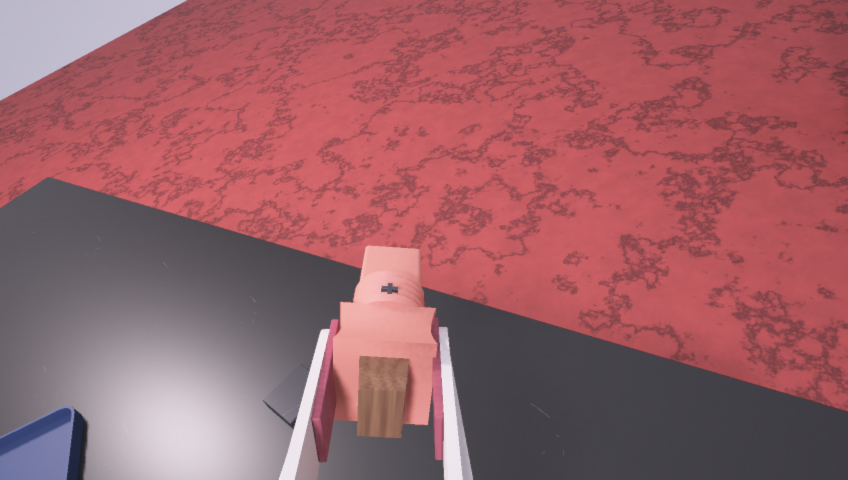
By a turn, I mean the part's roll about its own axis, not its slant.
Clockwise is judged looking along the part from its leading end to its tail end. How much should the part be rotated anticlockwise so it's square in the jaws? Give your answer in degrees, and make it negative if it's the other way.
-5

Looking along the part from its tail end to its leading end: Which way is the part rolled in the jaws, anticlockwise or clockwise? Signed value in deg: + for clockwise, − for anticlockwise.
+5

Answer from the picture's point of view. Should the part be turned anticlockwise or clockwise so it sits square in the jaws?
anticlockwise
